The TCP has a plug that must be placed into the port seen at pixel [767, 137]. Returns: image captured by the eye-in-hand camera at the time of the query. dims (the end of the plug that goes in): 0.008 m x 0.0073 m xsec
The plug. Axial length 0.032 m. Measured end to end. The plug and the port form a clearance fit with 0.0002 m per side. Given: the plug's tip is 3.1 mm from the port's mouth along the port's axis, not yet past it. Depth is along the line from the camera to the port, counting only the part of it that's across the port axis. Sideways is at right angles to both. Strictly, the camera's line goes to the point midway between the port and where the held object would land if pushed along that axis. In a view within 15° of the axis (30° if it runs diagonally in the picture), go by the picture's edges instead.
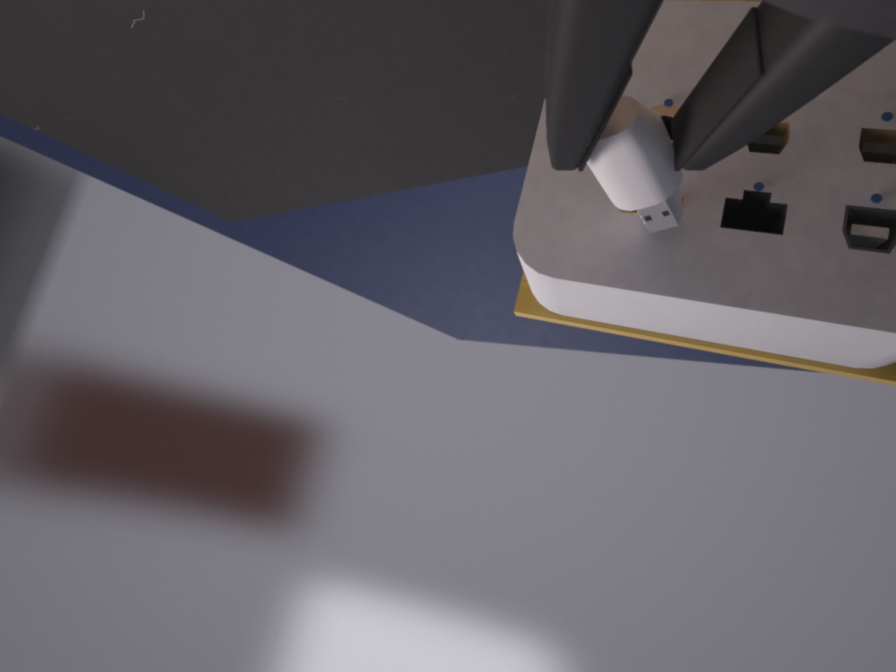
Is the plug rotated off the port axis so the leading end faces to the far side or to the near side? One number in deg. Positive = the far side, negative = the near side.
-1
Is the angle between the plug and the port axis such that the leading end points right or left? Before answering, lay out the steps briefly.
Leading end at (663, 215)
30 mm back along its center line: (614, 125)
If it were straight, that would be at (683, 135)
The difference has a component of 70.4 px left
At about 6.09 px/mm, that's 70.4 / 6.09 = 11.6 mm
Its tail end leans asin(11.6 / 30) = 23° that way, so its leading end points right
Final answer: right
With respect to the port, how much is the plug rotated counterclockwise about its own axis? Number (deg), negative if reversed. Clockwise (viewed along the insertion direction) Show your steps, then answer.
Across its leading end, its midline runs from (644, 220) to (683, 210)
Matched to the port, that would run from (644, 216) to (682, 214)
So it's rolled about 15° counterclockwise
Final answer: +15
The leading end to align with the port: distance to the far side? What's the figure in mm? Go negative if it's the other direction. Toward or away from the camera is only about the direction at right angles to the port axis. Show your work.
Leading end at (663, 215), port at (767, 137)
Gap along the axis ≈ 3.1 mm
Pushed straight in, it lands at (661, 221)
Its miss has a component of 107.7 px to the near side
Scale that way ≈ 4.35 px/mm
Offset = 107.7 / 4.35 = 24.8 mm
Final answer: +24.8
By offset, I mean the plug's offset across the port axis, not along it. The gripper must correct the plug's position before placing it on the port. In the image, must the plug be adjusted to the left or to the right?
To the right
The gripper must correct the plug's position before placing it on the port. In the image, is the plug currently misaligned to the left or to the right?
To the left
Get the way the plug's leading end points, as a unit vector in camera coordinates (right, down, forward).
[0.57, 0.36, 0.74]
